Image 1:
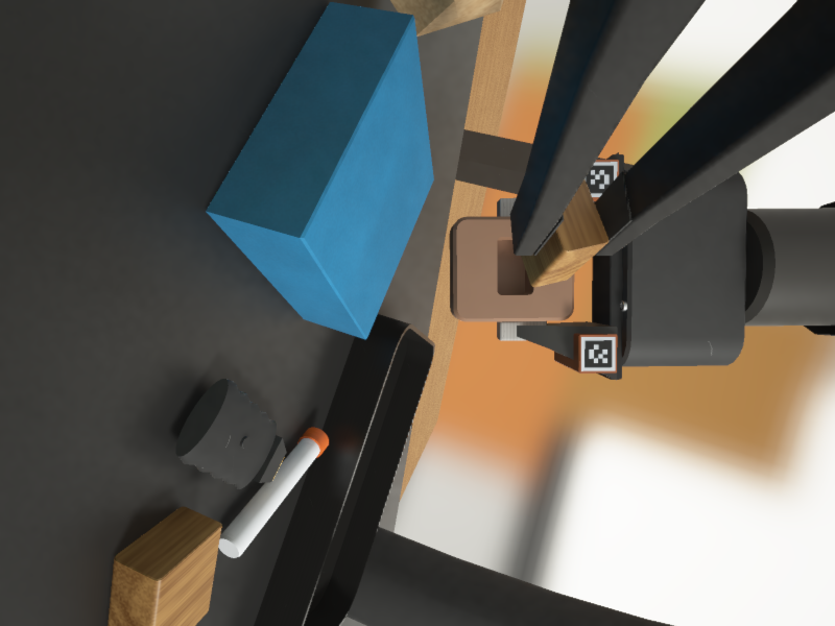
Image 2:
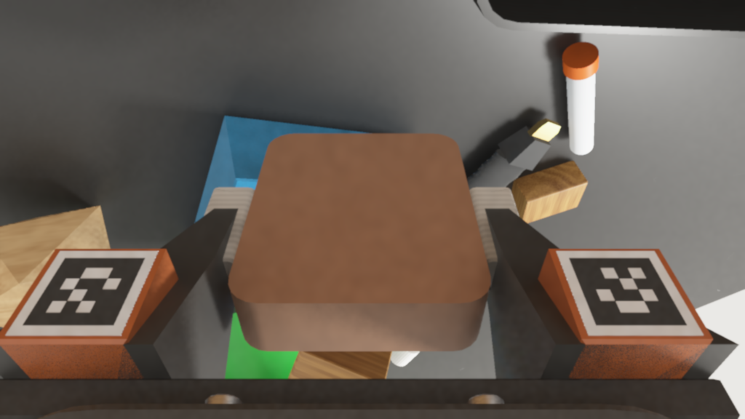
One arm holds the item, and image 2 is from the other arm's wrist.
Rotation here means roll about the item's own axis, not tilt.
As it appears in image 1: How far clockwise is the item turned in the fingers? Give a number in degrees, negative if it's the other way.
-13
